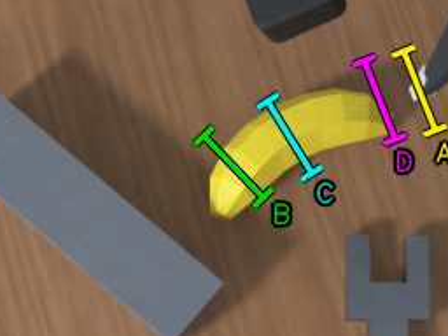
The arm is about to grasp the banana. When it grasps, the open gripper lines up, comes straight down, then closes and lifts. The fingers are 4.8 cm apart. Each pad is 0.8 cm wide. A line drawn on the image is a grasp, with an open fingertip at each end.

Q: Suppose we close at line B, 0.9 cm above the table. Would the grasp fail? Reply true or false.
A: false
